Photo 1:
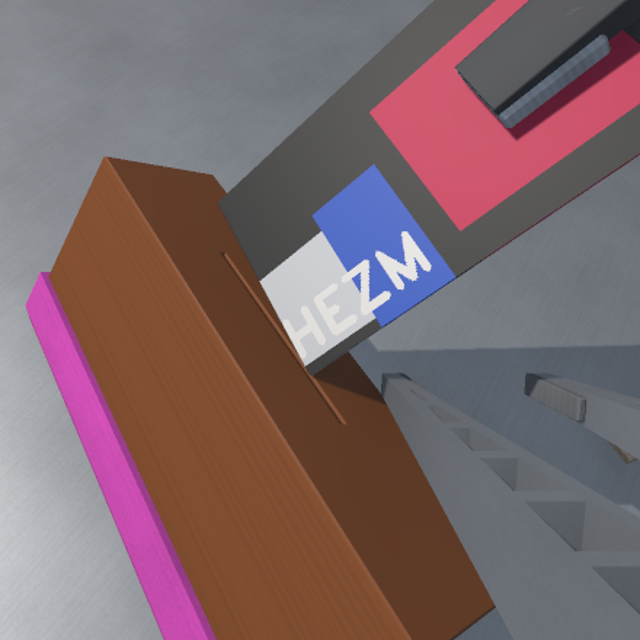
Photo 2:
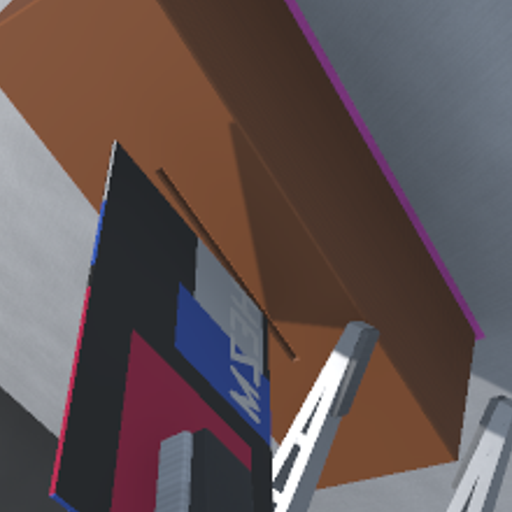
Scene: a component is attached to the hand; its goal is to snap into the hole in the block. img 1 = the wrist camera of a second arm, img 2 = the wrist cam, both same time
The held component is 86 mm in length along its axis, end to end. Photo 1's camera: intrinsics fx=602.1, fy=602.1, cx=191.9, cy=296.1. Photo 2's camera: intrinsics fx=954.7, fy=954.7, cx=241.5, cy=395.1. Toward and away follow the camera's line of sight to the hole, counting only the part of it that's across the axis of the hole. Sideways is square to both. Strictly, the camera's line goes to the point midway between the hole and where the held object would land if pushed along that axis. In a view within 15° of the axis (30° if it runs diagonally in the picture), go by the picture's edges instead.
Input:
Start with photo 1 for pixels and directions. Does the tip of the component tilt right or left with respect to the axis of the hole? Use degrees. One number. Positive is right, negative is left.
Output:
-13

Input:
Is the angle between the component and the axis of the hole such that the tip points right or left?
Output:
left

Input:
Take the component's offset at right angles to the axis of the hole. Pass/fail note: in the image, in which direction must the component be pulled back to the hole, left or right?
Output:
Right

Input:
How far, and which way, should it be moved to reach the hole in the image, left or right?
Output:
10.3 mm right

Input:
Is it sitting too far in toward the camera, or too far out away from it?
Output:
Too far out away from it

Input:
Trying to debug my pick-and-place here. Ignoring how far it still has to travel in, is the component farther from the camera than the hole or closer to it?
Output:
Farther
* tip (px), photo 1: (260, 282)
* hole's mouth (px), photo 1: (277, 329)
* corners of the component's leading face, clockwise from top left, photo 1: (219, 206), (221, 207), (308, 370), (306, 370)
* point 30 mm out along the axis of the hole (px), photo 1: (352, 236)
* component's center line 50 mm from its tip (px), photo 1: (432, 144)
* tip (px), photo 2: (196, 237)
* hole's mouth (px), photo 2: (231, 271)
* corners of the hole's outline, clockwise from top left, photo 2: (160, 176), (165, 174), (294, 355), (290, 356)
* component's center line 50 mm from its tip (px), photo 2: (186, 412)
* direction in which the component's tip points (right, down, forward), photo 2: [0.00, -0.71, 0.70]
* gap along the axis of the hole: 3.8 mm
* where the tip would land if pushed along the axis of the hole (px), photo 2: (201, 226)
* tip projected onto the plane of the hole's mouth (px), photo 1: (252, 293)

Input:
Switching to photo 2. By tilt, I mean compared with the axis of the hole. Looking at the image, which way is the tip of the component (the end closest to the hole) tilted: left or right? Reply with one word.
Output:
left

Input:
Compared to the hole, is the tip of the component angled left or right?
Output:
Left.

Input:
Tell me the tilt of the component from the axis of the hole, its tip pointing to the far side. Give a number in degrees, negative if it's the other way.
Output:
6

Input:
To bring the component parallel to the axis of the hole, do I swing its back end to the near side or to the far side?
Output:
far side
